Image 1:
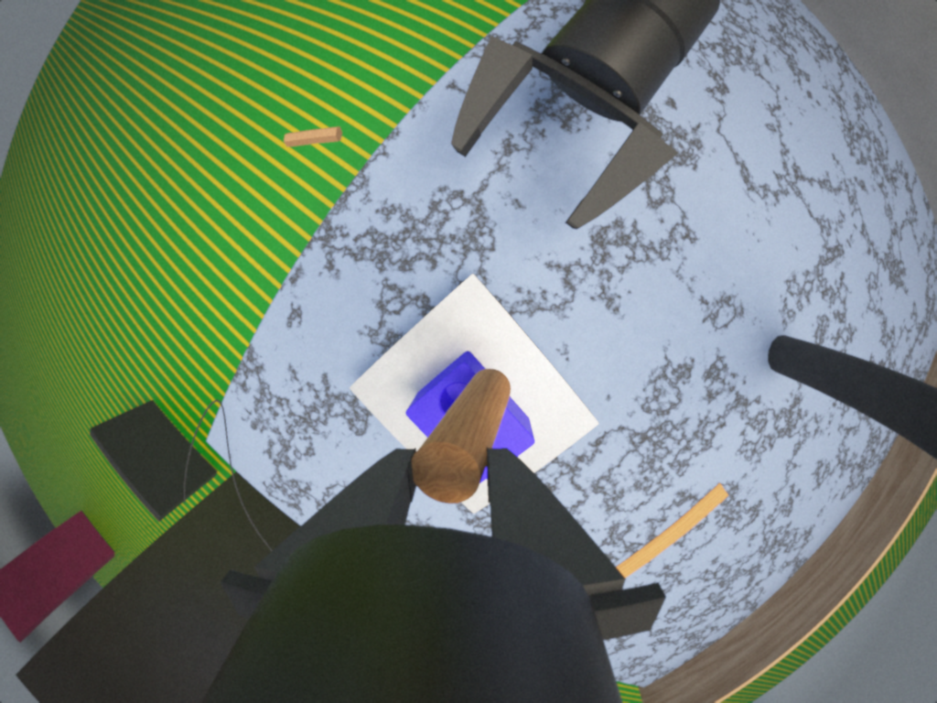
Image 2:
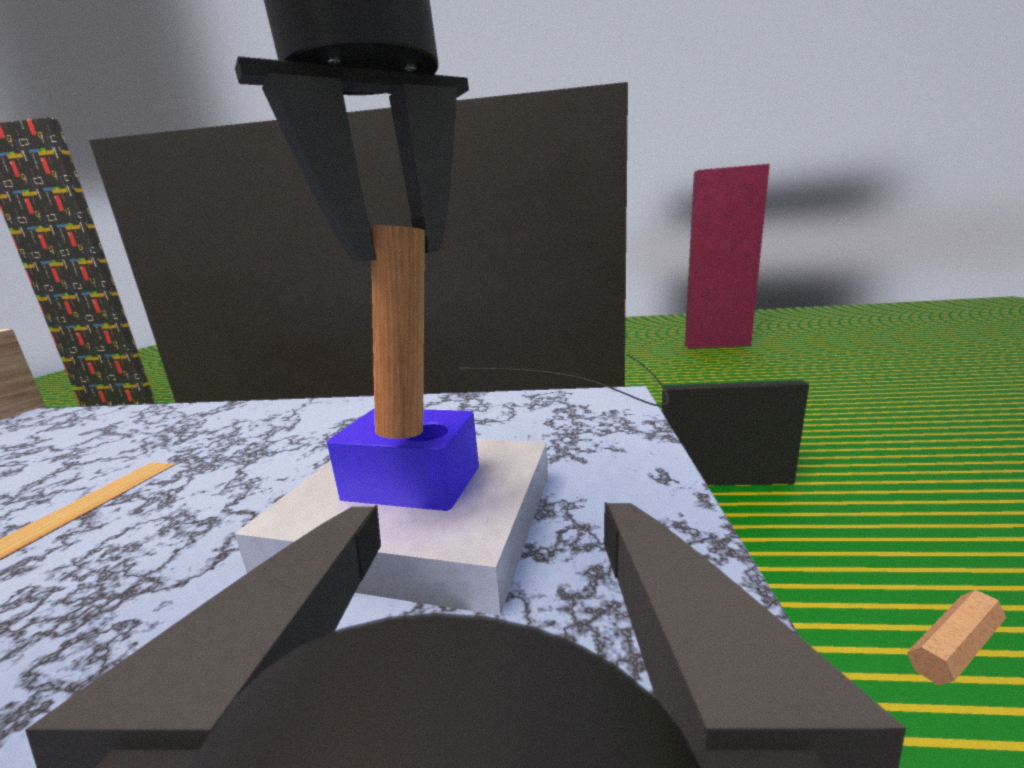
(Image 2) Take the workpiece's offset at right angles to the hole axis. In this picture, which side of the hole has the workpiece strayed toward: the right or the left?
It has strayed toward the left.

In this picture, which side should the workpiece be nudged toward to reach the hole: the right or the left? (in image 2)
It should be nudged toward the right.

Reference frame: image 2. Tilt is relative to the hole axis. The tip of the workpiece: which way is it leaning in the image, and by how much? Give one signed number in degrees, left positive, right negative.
8°

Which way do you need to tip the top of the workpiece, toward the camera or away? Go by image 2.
toward

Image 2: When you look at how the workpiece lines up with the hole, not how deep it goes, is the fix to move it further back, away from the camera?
Yes
